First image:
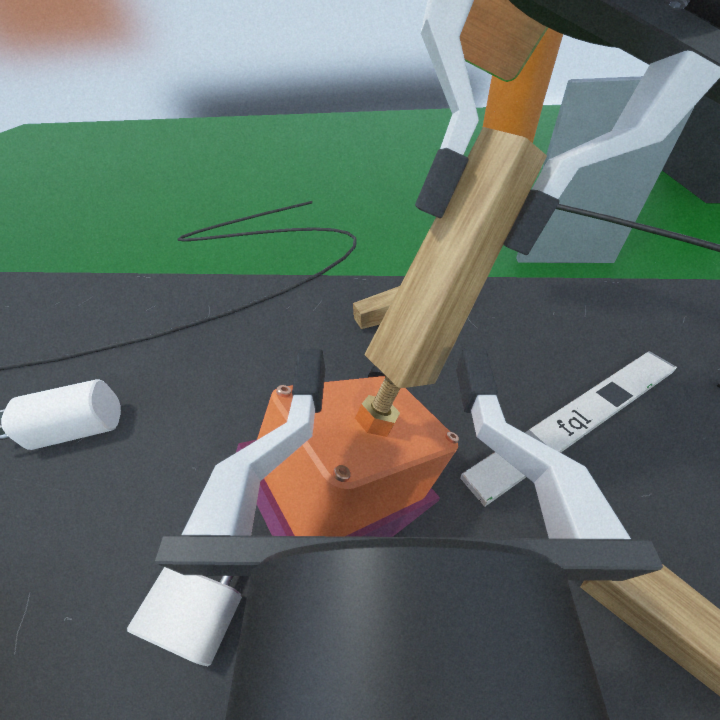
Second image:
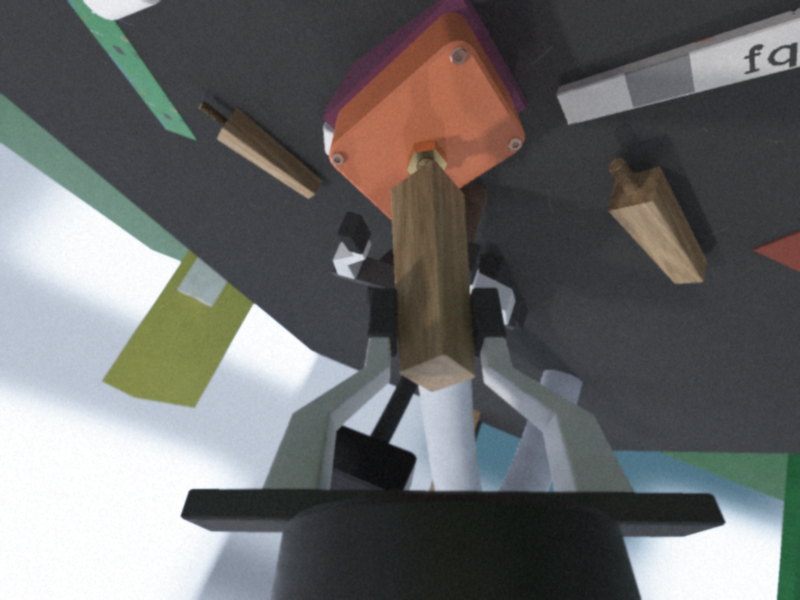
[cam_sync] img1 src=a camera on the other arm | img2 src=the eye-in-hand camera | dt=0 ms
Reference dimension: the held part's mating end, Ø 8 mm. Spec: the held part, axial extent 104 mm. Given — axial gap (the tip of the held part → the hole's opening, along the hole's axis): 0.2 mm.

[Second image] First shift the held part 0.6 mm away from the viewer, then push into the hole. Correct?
Yes. It's already straight, so go ahead.

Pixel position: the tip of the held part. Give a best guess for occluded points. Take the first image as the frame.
(380, 407)

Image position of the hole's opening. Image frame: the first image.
(381, 408)

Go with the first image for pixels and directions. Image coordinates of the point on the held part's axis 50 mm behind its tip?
(433, 302)

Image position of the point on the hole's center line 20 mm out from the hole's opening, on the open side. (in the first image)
(400, 370)

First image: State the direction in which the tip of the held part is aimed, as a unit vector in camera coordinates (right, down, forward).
[-0.36, 0.82, 0.45]

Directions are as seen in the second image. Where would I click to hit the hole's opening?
(427, 167)

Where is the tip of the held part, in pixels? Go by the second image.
(426, 166)

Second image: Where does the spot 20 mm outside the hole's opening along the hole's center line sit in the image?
(428, 193)

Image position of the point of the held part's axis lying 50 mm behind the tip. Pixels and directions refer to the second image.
(430, 242)

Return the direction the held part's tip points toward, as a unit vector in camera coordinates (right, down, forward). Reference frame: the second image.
[0.01, -0.77, 0.63]

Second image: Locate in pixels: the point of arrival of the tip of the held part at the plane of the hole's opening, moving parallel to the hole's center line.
(426, 165)

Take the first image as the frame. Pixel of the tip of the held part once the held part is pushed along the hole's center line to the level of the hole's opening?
(380, 407)
